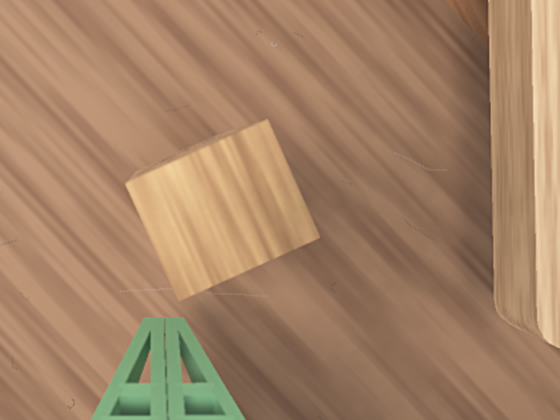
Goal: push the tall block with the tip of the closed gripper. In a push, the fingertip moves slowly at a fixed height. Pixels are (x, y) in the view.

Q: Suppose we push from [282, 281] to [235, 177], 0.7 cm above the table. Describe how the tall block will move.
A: It slides, and turns counterclockwise by about 20° (seen from above).

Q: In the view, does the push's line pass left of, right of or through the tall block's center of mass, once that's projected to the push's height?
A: Right of it

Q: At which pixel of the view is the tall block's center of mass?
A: [203, 195]
